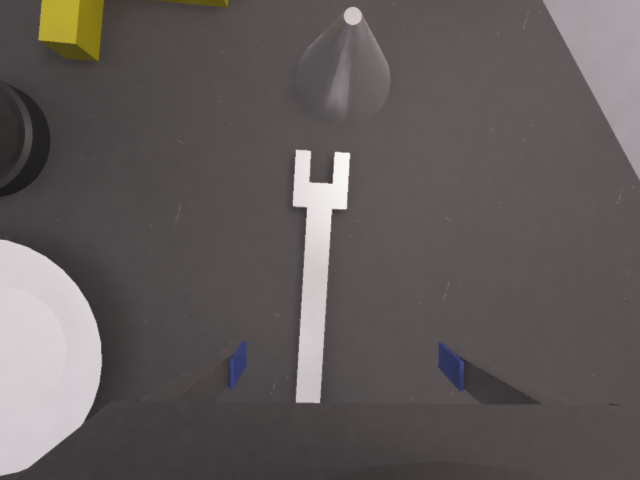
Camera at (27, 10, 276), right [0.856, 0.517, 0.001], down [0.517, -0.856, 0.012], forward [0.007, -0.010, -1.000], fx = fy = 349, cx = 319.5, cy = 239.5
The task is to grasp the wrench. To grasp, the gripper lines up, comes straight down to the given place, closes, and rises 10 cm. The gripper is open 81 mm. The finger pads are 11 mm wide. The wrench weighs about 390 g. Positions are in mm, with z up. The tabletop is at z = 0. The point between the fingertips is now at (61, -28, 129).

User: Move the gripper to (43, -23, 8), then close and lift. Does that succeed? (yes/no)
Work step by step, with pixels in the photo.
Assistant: Open fingertips: (263, 282) and (368, 283)
Their height above the table: 8 mm
Way in: clear.
The fingers overlap it by 3 mm from their tips.
Width at the pads: 18 mm
Once gripped, the pads press on it head-on.
Weight: about 390 g
Center of mass: (315, 282), 0 mm horizontally from the middle of where it's gripped
The pads can hold that.
Answer: yes

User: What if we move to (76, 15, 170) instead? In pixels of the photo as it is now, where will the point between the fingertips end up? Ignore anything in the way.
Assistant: (467, 305)

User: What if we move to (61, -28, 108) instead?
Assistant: (339, 339)
